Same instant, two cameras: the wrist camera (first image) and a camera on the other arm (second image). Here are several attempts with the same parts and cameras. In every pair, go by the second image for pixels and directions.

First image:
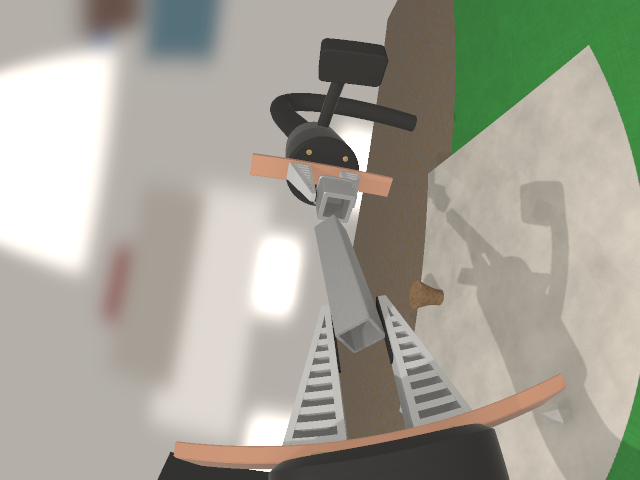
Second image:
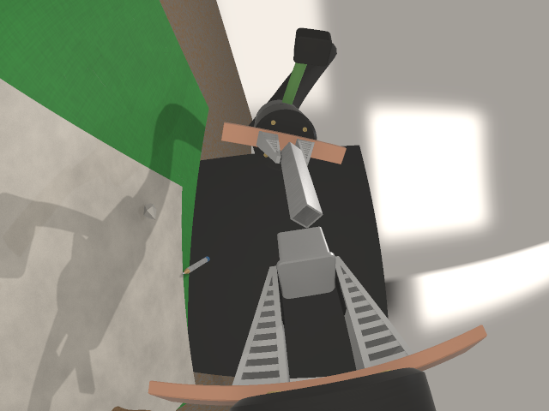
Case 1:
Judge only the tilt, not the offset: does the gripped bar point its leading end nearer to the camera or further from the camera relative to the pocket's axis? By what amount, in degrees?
Further, 9°
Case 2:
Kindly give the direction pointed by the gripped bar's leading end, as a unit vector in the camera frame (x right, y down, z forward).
[0.07, 0.64, -0.77]

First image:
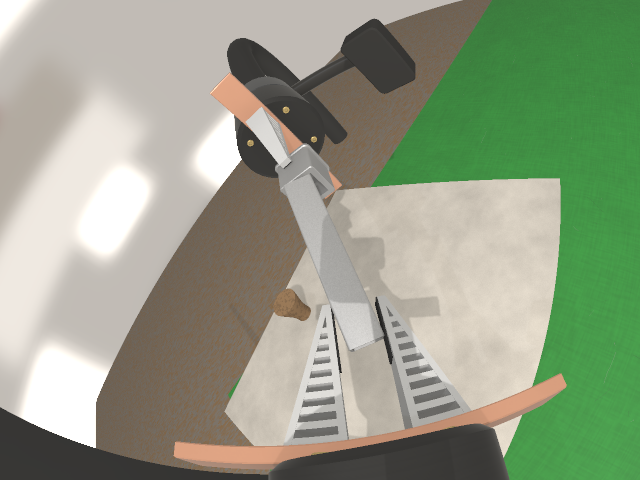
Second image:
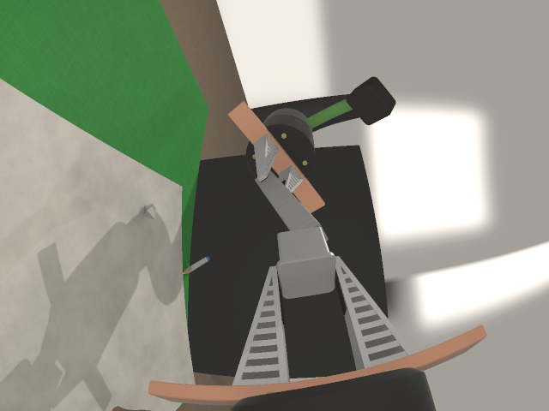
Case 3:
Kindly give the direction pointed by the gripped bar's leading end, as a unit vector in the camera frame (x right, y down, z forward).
[0.33, 0.45, -0.83]

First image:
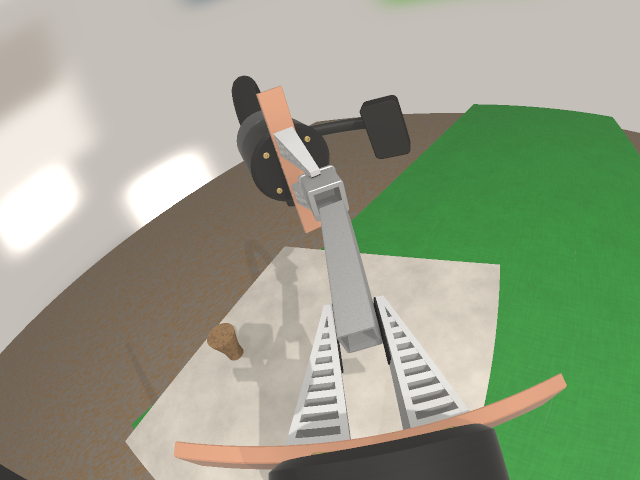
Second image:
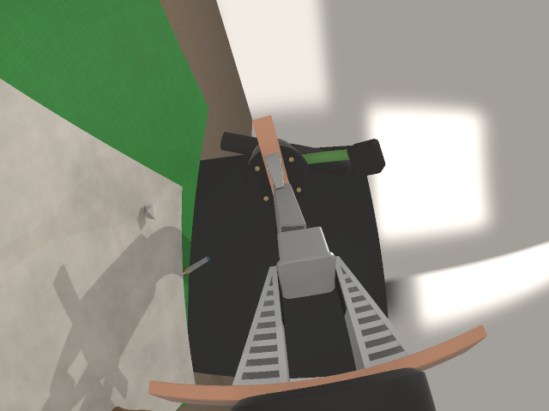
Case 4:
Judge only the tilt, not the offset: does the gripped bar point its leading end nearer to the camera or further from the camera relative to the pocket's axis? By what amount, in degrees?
Nearer, 10°
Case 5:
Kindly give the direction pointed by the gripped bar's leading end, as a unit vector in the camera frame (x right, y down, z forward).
[0.04, 0.35, -0.94]

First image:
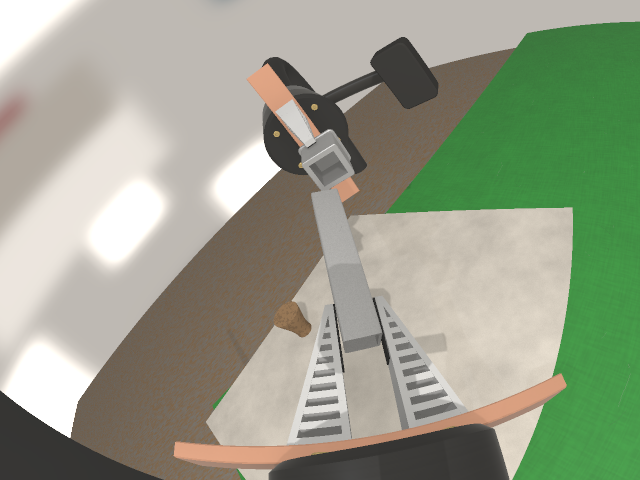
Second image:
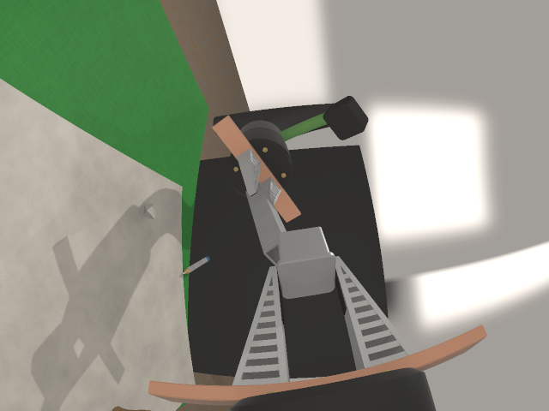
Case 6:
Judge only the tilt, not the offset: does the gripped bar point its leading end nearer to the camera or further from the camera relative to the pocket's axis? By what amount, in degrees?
Nearer, 1°
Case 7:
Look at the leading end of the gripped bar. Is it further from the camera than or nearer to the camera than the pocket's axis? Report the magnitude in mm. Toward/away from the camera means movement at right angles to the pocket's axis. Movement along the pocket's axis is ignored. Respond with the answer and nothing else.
Further, 10.5 mm
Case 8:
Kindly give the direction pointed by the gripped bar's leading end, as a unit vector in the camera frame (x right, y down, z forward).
[0.22, 0.46, -0.86]

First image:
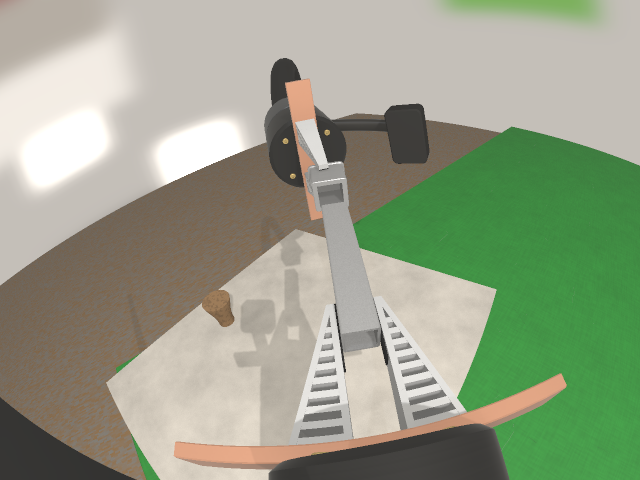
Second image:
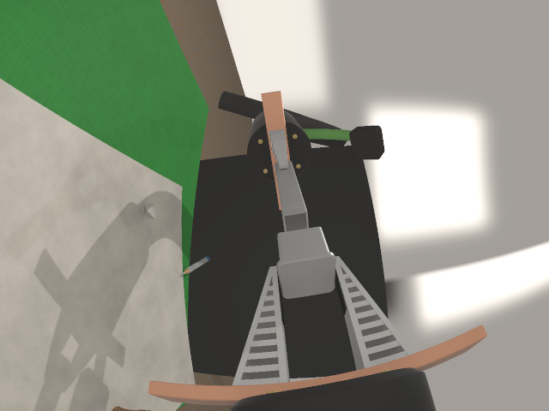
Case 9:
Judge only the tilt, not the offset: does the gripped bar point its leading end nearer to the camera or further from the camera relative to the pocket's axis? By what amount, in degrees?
0°
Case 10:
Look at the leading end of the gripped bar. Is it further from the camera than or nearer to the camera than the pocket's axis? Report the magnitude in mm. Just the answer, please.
0.0 mm
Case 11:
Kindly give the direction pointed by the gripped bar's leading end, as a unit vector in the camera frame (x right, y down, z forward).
[0.05, 0.51, -0.86]
